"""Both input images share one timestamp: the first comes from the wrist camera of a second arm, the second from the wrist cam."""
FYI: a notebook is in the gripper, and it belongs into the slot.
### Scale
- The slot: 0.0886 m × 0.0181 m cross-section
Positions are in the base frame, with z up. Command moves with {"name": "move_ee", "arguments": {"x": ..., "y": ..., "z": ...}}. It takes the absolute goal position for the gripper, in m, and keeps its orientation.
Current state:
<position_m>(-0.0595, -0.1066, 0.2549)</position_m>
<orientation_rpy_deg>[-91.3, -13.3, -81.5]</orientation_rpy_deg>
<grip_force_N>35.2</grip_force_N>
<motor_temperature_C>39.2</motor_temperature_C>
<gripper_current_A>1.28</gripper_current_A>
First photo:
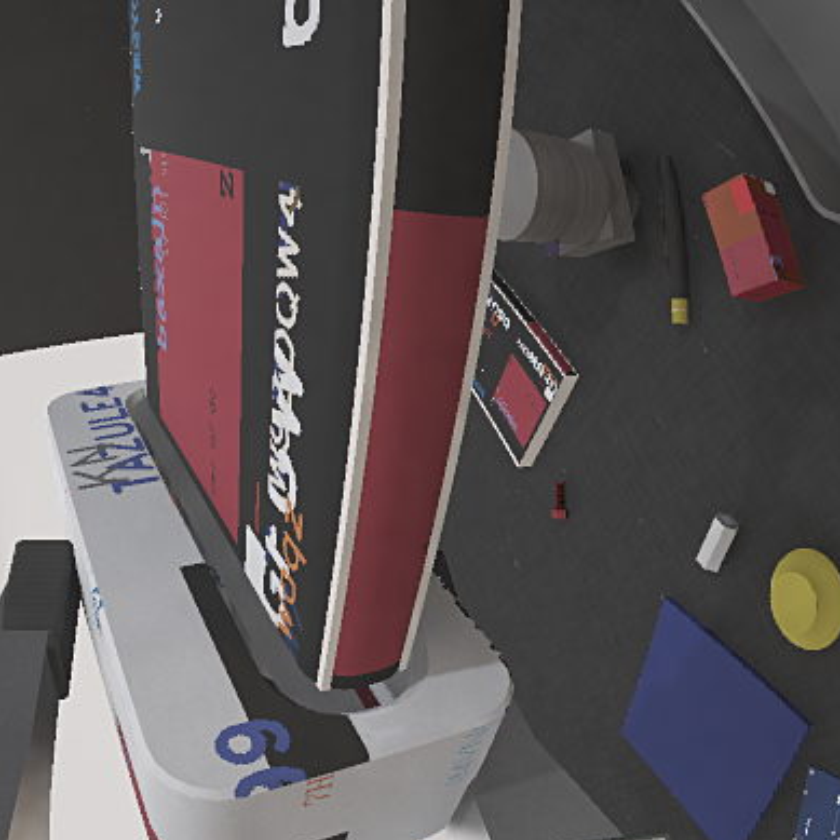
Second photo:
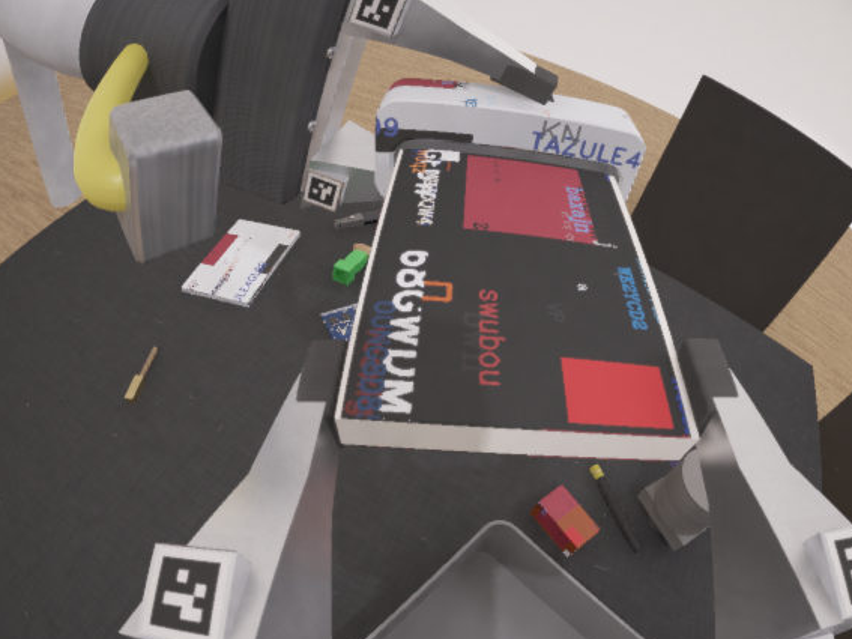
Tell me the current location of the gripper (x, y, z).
(-0.0595, -0.1066, 0.2549)
